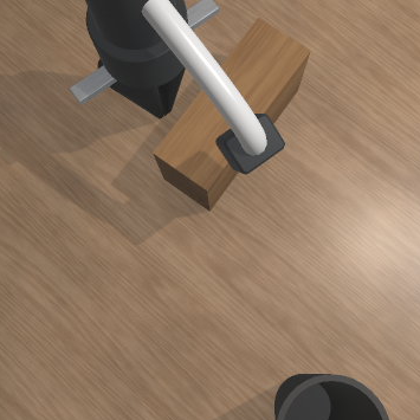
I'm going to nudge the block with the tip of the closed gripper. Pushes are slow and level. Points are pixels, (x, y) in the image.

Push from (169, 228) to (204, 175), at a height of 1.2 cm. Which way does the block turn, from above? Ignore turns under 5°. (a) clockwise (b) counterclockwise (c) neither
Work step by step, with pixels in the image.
In the image, it goes mostly up.
The center of mass is at (233, 118). Projected to the push's height, it's at (232, 129).
The push's line passes through the center of mass.
Pushing up, through the center of mass, slides it with almost no turn.
Answer: c
